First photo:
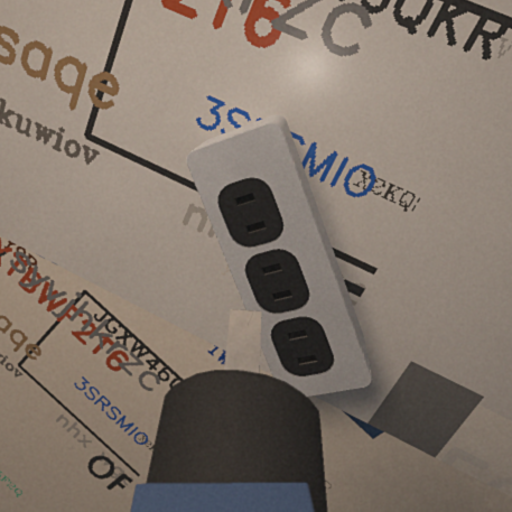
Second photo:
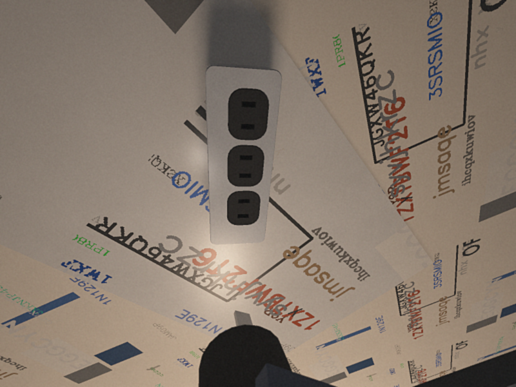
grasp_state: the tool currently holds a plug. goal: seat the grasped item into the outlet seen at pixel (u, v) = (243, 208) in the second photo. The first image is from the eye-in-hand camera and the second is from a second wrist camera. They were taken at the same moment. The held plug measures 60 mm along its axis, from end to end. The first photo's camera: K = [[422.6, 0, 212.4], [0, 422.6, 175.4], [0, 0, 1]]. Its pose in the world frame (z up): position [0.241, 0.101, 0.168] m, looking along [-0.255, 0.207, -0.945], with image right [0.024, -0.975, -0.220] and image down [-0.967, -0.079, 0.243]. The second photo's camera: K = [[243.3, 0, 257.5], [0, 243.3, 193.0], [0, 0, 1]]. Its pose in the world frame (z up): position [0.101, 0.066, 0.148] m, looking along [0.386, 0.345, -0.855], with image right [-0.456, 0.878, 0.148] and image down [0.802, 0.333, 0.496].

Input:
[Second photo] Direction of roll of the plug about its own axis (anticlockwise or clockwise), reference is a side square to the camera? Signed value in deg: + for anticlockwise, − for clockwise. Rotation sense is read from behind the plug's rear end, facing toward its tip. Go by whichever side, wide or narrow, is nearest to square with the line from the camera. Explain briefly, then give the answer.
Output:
Across its tip, its midline runs from (228, 325) to (242, 329)
Square to the camera, that would run from (227, 329) to (243, 325)
So it's rolled about 32° clockwise
Final answer: -32
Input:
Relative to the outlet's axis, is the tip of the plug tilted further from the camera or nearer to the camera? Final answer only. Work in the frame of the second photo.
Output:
Further
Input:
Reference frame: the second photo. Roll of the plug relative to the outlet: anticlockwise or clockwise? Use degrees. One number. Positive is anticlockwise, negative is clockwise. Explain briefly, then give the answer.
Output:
Across its tip, its midline runs from (228, 325) to (242, 329)
Matched to the outlet, that would run from (227, 328) to (243, 326)
So it's rolled about 23° clockwise
Final answer: -23
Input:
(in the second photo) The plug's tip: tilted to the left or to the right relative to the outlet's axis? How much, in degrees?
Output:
Left, 6°
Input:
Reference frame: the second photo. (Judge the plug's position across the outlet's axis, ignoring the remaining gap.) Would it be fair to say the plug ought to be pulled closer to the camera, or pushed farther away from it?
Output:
pushed
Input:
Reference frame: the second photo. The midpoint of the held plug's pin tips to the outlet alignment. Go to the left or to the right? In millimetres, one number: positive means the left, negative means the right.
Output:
-11.6
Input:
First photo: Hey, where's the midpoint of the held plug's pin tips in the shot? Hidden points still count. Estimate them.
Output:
(246, 329)
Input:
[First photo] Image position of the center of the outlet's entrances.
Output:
(250, 213)
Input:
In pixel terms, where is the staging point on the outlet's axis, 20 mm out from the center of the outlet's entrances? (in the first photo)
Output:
(243, 231)
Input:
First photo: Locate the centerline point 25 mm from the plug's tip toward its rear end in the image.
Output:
(237, 461)
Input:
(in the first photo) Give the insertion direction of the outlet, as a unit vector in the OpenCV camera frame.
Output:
[0.22, -0.24, 0.94]
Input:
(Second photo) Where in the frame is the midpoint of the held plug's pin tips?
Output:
(235, 327)
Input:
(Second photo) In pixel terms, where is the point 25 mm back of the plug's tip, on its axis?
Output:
(246, 382)
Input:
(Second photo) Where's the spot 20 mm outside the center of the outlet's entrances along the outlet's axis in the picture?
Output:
(246, 225)
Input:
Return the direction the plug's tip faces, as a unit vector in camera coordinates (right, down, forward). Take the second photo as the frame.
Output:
[-0.22, -0.14, 0.97]
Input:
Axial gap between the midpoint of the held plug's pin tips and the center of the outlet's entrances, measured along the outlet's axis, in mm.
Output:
86.4 mm
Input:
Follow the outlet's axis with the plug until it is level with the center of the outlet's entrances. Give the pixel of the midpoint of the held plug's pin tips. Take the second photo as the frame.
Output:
(227, 209)
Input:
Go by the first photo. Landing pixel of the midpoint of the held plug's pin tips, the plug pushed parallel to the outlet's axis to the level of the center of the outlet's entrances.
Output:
(277, 205)
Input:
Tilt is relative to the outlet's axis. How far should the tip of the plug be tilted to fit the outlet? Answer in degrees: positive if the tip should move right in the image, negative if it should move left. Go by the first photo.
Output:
+10°
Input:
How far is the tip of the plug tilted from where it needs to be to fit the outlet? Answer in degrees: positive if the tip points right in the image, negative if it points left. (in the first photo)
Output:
-10°
